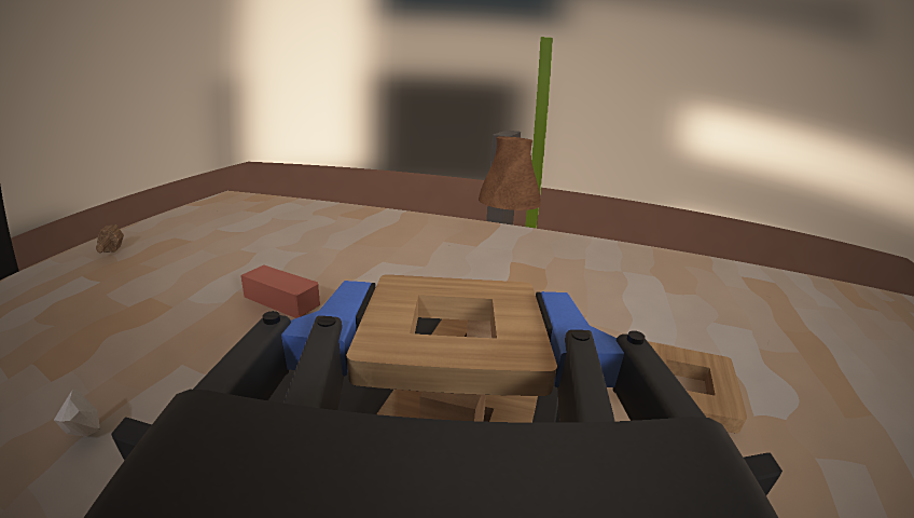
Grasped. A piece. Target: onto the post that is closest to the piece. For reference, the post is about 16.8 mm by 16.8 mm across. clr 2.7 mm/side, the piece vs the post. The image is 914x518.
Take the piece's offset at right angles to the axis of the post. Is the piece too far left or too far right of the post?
left
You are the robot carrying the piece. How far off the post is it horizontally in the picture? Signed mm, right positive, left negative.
-2 mm
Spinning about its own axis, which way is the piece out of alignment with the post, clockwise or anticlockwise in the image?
It's out anticlockwise.
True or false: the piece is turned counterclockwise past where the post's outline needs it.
True
